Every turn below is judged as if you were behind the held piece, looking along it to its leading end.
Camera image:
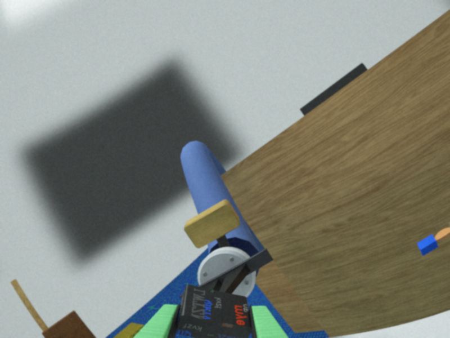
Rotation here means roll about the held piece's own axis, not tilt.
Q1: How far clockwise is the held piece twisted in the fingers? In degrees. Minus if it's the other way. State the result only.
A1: 17
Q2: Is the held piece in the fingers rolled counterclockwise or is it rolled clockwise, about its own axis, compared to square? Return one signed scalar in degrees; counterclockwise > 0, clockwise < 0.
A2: -17
